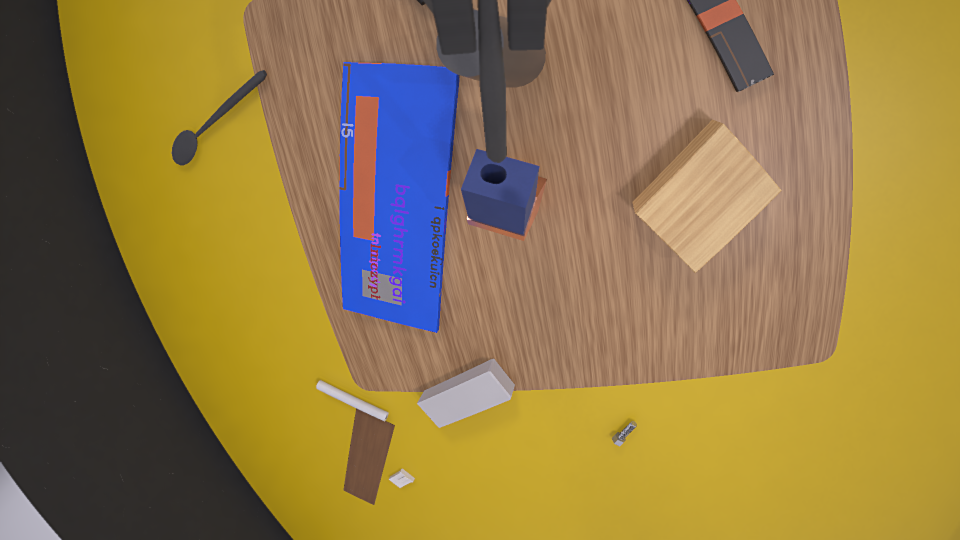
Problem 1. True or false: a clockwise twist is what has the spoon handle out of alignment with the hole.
False

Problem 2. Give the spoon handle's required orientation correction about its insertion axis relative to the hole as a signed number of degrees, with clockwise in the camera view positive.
6.2°

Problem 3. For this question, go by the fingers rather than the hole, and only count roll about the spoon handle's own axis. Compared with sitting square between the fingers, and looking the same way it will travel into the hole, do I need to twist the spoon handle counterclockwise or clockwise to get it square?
counterclockwise

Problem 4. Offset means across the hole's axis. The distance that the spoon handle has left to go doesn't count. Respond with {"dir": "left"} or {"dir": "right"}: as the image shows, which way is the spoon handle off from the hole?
{"dir": "right"}
